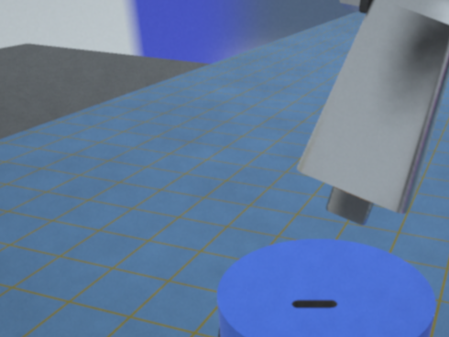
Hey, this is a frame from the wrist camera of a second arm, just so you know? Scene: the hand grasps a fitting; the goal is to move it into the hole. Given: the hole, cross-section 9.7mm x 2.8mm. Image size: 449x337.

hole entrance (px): (314, 303)
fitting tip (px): (345, 216)
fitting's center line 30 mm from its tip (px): (404, 55)
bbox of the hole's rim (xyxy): [292, 300, 336, 307]
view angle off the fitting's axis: 67°
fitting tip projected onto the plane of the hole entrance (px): (338, 303)
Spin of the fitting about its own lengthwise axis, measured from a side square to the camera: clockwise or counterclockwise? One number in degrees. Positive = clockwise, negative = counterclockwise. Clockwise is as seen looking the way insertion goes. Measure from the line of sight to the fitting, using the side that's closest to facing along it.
7
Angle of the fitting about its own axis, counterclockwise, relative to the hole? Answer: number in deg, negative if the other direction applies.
-22
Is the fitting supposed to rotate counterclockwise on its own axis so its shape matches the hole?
yes
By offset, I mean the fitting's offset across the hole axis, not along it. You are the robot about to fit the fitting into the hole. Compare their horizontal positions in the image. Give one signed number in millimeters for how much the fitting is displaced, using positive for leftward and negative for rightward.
-5.2 mm
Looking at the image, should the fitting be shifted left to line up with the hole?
Yes
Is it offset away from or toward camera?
Away
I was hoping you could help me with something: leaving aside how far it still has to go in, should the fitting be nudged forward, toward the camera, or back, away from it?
forward
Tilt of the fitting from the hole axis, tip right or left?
left
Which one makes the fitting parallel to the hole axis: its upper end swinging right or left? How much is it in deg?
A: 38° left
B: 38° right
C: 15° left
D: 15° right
C
